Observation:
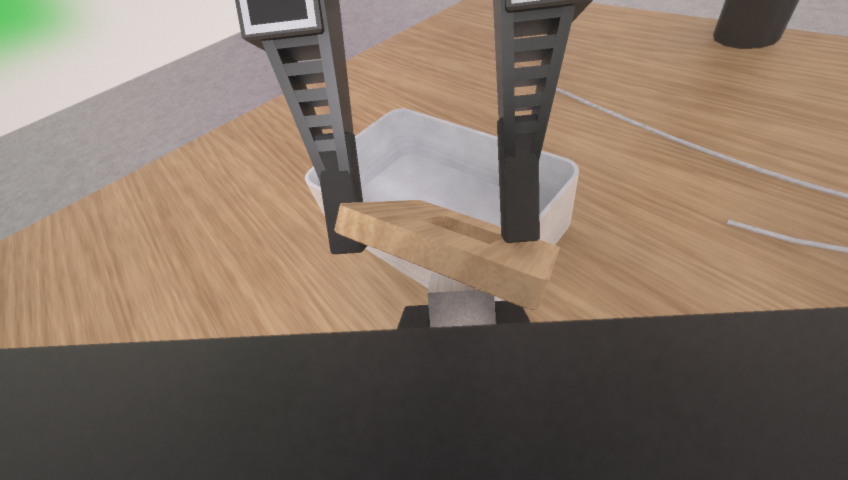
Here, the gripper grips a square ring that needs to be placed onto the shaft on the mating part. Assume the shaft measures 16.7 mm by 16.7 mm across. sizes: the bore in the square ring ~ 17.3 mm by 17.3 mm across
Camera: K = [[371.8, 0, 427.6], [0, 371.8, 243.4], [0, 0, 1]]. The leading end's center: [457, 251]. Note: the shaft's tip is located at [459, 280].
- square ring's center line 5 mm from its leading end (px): [463, 232]
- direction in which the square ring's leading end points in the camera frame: [-0.27, 0.93, 0.24]
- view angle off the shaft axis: 72.1 degrees
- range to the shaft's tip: 10.2 cm
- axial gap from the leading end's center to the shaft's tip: 9.6 mm
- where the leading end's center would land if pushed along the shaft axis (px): [460, 287]
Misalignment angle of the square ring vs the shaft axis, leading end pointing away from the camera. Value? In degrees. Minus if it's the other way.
+1.0
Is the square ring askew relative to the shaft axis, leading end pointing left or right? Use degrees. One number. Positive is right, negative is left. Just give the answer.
-20.3
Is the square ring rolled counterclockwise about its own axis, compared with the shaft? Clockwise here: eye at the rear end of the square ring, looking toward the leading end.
no
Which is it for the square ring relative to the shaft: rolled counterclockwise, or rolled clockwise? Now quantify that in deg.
18.8 degrees clockwise
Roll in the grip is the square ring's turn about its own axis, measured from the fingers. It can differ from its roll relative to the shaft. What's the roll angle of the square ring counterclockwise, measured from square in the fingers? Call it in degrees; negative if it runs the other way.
-19.0
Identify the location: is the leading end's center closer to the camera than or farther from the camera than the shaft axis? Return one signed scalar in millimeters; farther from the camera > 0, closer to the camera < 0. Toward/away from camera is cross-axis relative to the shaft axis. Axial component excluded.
-5.7
